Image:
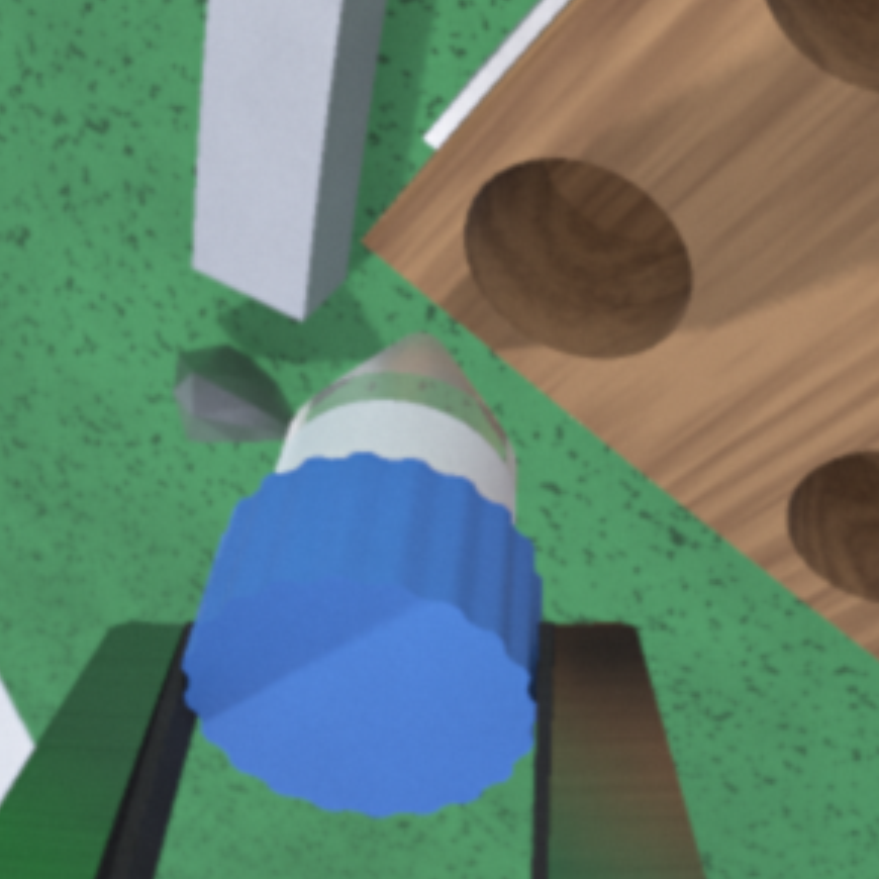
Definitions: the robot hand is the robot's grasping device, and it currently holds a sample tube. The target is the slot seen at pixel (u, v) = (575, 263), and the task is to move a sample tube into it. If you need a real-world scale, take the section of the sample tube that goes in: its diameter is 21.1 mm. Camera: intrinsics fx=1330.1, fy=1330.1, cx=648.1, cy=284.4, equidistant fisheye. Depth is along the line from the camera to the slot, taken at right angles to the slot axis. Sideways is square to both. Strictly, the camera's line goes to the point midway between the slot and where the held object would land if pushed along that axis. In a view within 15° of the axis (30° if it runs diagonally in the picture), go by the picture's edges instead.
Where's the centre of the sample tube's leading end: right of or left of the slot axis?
Left
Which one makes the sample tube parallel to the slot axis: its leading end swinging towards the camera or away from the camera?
Towards
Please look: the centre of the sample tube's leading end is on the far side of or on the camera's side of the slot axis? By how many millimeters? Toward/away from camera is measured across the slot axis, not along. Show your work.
Leading end at (421, 354), slot at (575, 263)
Gap along the axis ≈ 1.9 mm
Pushed straight in, it lands at (429, 343)
Its miss has a component of 145.1 px away from the camera
Scale that way ≈ 7.5 px/mm
Offset = 145.1 / 7.5 = 19.3 mm
So: Far side, 19.3 mm
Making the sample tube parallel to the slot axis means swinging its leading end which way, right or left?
Right
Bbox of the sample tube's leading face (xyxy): [396, 332, 447, 376]
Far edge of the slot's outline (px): (526, 336)
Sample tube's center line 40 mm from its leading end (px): (370, 635)
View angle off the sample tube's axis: 34°
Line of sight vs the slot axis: 40°
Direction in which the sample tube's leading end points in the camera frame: [-0.04, -0.50, 0.87]
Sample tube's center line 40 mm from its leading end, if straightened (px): (231, 649)
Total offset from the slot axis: 20.9 mm
